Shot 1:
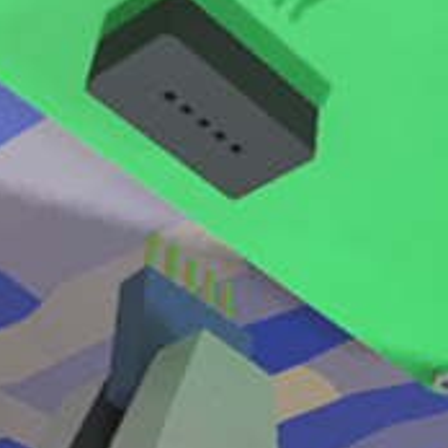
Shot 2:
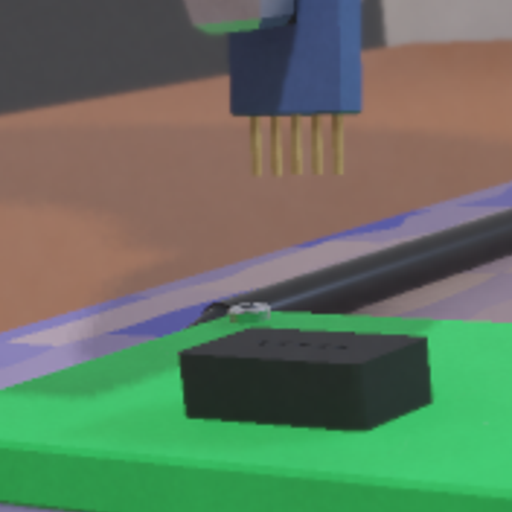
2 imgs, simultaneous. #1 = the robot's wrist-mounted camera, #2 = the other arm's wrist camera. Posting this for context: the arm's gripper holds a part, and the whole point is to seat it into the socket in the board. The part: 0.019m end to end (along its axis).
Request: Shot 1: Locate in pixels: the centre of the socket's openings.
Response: x=202, y=123
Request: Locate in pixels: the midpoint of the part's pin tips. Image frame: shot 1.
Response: x=190, y=260
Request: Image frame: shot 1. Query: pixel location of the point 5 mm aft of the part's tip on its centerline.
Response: x=188, y=299
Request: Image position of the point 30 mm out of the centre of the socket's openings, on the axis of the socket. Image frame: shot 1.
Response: x=158, y=368
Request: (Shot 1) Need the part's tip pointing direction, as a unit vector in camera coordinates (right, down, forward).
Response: [-0.09, -0.63, 0.77]
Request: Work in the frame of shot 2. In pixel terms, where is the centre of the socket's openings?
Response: x=302, y=344
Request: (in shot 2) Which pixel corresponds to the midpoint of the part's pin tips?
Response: x=297, y=175
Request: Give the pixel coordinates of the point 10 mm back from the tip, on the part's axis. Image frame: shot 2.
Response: x=294, y=73
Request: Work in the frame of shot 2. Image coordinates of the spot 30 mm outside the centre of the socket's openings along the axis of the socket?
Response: x=272, y=46
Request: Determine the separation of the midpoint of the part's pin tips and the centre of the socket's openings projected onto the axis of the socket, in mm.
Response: 17.3
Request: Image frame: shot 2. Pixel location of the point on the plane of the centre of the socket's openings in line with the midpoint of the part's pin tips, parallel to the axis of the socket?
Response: x=313, y=345
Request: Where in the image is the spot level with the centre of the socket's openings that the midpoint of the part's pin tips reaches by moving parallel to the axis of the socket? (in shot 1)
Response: x=213, y=129
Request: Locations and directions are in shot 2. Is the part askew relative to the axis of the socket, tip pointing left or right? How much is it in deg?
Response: 4° left
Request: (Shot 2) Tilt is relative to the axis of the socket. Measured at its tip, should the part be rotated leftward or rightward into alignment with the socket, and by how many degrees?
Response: Rightward, 4°
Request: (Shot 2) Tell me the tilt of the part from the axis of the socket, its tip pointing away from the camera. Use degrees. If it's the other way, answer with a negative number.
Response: -7
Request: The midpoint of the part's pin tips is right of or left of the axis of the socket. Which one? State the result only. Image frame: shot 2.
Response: right
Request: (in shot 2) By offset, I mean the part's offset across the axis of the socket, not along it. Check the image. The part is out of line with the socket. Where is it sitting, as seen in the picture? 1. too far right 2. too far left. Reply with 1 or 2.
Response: 1
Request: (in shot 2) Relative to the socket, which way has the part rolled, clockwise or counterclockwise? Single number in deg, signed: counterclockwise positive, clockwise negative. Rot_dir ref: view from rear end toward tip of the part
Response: 0
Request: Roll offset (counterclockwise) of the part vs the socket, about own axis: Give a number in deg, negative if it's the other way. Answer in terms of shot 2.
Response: 0
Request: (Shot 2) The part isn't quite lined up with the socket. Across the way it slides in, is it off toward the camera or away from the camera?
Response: toward
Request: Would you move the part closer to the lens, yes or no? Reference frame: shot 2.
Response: No
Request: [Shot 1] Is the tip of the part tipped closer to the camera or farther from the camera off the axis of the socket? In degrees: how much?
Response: 7° farther
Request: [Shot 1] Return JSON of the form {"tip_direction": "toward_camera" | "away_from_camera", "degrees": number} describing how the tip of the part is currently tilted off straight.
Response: {"tip_direction": "away_from_camera", "degrees": 7}
